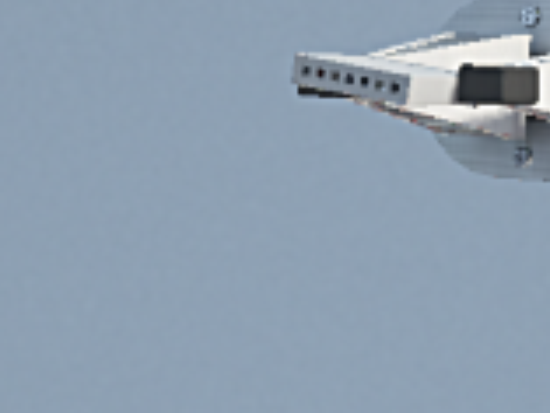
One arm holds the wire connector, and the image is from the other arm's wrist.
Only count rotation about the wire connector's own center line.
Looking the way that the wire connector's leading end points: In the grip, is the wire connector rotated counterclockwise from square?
yes
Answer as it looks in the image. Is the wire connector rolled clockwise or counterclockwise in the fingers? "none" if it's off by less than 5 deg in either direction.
clockwise
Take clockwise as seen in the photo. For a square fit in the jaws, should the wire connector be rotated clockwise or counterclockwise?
counterclockwise
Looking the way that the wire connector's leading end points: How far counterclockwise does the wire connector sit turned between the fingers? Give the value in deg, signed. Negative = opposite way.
8
